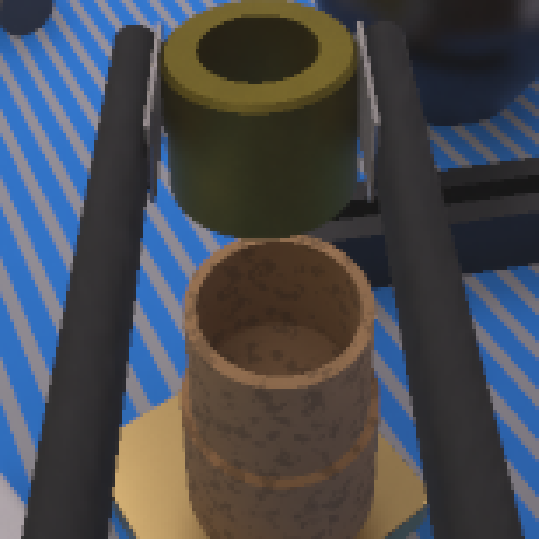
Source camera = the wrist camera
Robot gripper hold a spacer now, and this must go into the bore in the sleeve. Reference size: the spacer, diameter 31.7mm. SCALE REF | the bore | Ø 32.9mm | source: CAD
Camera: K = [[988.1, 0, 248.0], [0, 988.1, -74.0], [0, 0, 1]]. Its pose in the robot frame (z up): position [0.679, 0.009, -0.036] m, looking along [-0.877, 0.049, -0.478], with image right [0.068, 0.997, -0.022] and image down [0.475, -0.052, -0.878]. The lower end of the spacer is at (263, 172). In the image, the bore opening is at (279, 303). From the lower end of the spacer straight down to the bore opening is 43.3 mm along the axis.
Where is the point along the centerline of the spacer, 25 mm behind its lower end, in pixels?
(258, 47)

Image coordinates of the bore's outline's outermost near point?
(280, 376)

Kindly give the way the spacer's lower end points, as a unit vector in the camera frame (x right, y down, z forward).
[0.04, 0.90, 0.44]

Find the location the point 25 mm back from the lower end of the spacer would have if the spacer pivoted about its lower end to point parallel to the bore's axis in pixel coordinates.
(261, 51)

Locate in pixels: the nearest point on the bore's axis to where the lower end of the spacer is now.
(277, 133)

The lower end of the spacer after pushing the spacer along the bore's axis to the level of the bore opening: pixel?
(267, 345)

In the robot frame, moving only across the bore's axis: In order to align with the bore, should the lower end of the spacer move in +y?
Yes

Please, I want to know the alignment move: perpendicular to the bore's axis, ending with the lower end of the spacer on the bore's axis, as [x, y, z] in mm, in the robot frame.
[-9.5, 3.2, 0.0]

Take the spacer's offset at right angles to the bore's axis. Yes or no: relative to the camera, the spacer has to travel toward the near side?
No

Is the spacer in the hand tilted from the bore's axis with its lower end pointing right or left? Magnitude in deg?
Right, 1.1°

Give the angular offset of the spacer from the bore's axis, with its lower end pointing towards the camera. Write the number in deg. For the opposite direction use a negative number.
2.4

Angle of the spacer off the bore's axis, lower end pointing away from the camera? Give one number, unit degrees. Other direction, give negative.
-2.4

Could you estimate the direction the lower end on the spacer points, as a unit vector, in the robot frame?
[0.04, 0.02, -1.00]

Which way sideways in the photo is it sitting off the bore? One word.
left

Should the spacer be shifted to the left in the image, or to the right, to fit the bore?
It should be shifted to the right.

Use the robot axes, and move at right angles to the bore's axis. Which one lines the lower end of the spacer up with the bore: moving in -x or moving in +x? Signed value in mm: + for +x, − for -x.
-9.5
